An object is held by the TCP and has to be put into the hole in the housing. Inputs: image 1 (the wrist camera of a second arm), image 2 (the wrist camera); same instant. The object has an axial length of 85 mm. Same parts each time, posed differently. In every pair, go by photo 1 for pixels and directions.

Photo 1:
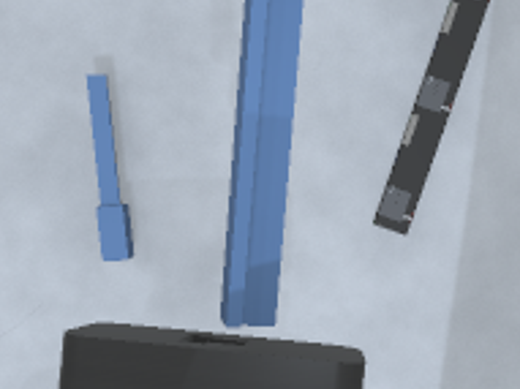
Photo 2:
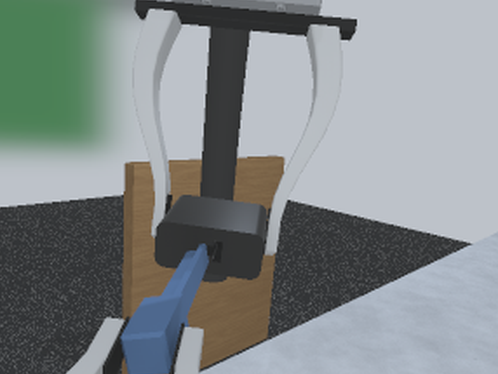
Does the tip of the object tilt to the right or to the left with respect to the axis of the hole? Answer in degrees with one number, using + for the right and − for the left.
1

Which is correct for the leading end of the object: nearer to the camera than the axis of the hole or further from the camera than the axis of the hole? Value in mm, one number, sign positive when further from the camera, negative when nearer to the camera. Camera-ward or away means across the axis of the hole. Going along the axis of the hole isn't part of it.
0.1

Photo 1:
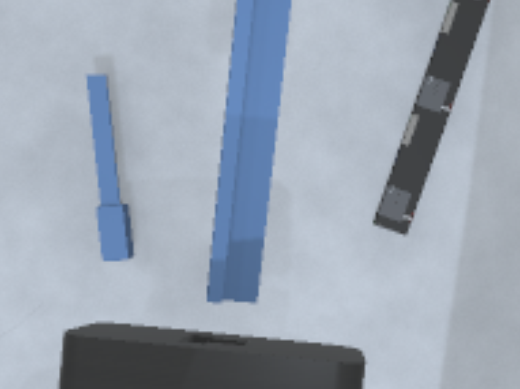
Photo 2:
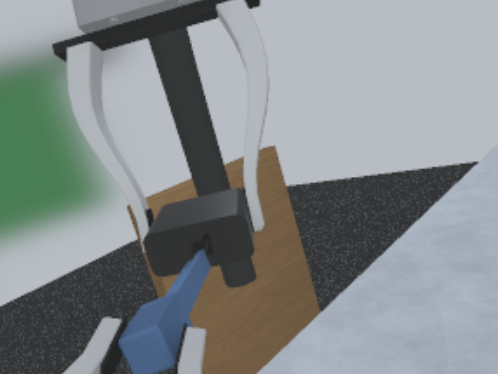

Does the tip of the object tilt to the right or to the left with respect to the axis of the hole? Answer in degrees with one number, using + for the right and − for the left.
0

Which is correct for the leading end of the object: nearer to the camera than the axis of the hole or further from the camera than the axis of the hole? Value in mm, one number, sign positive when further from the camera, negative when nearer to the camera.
4.0

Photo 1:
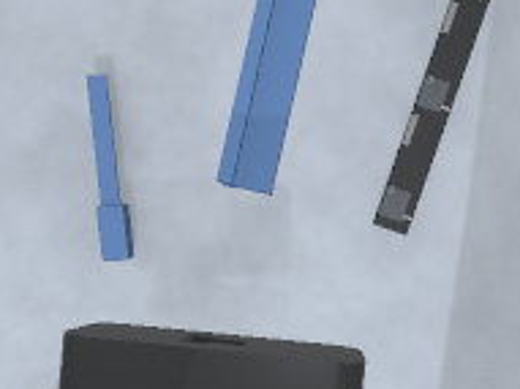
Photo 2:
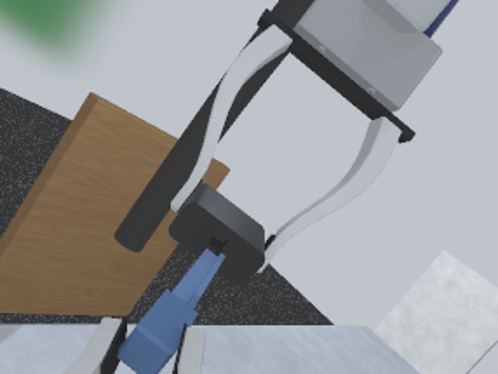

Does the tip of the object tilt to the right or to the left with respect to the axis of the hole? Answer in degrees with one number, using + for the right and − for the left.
-7

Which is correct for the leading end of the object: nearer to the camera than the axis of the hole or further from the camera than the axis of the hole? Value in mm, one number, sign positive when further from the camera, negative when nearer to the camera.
-3.5

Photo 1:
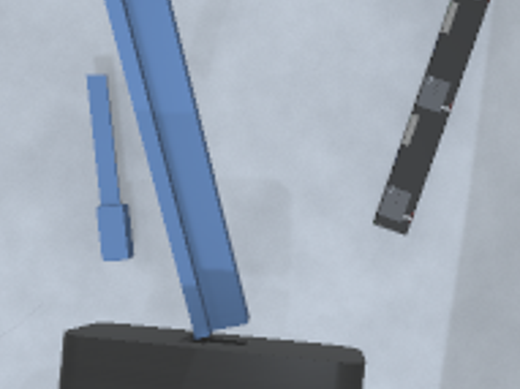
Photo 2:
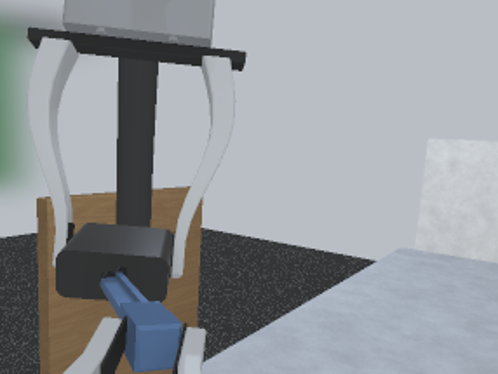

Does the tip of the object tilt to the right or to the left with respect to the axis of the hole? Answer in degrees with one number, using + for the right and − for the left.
19

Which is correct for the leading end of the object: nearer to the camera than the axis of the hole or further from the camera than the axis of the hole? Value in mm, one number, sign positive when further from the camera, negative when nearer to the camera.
1.0

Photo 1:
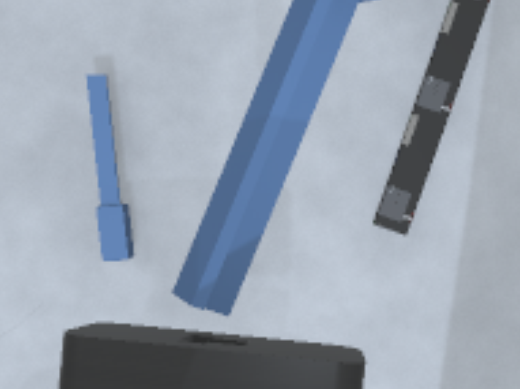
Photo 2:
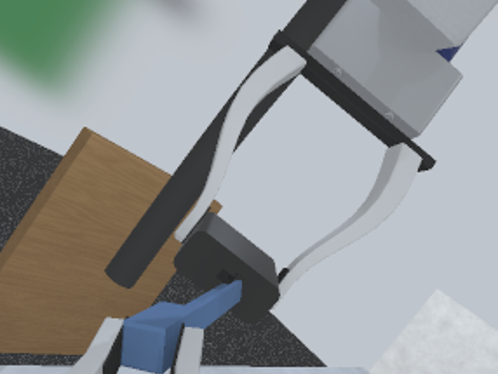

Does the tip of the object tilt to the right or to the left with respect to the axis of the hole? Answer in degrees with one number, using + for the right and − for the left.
-17

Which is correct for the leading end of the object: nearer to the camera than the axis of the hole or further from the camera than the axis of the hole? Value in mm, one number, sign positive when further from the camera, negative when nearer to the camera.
1.1

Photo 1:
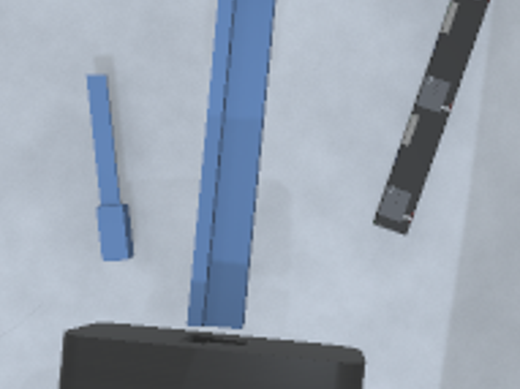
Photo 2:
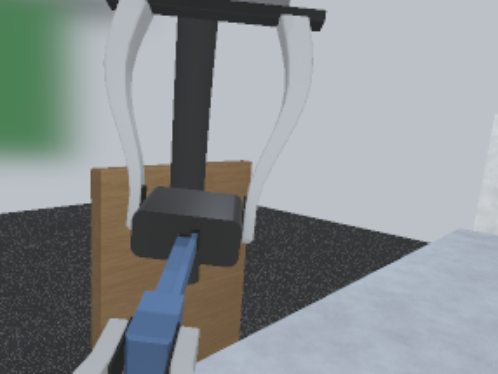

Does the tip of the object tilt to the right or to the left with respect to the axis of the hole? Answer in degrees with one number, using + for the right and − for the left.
0

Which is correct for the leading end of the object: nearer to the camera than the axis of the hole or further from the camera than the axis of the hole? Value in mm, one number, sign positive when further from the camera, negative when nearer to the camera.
0.0
